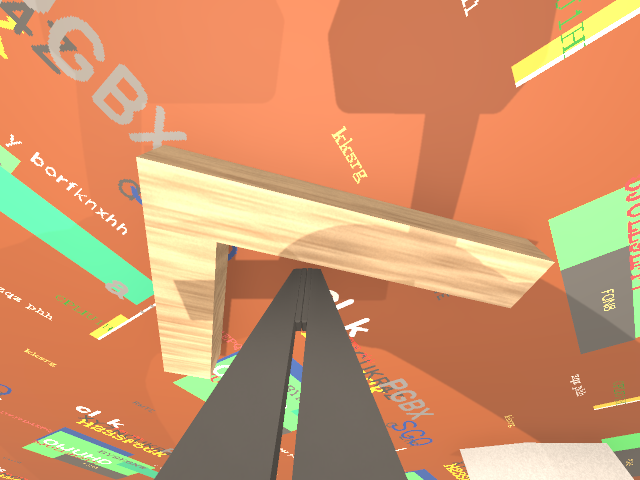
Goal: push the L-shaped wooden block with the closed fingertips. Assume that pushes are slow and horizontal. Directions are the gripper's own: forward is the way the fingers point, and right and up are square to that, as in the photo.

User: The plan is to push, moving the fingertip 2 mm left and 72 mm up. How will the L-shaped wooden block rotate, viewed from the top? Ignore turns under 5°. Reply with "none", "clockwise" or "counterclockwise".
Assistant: counterclockwise

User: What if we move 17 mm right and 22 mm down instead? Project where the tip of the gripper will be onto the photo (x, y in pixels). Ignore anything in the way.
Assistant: (344, 308)
